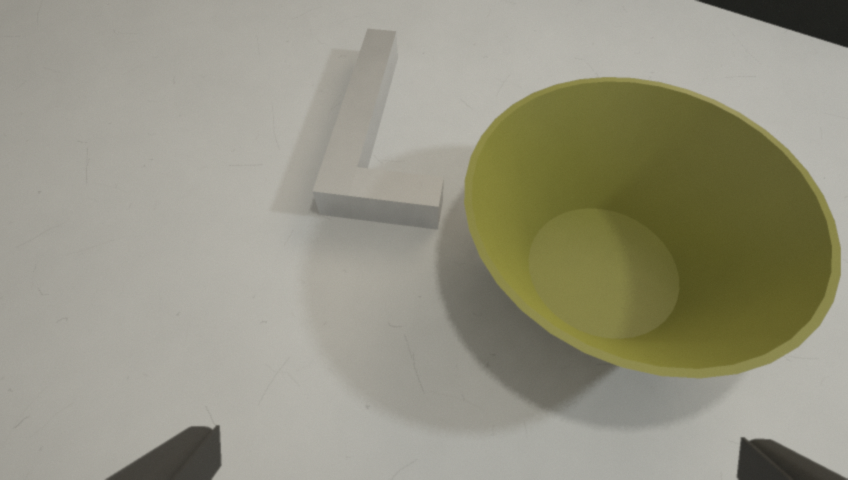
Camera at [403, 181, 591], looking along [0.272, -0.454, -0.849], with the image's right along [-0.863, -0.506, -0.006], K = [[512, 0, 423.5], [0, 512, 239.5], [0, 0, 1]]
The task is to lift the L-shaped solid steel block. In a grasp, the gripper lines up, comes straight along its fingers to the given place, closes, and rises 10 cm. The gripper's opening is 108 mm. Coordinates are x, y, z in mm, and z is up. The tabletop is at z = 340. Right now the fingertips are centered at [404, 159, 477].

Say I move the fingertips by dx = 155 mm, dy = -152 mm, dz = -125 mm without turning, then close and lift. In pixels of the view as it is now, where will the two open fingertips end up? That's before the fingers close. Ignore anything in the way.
[268, 132] and [438, 134]

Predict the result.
It's held firmly, and lifts cleanly.

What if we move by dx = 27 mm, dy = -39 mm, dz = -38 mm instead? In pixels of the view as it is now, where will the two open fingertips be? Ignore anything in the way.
[281, 311] and [618, 317]

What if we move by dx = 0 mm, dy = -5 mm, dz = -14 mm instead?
[255, 436] and [712, 446]
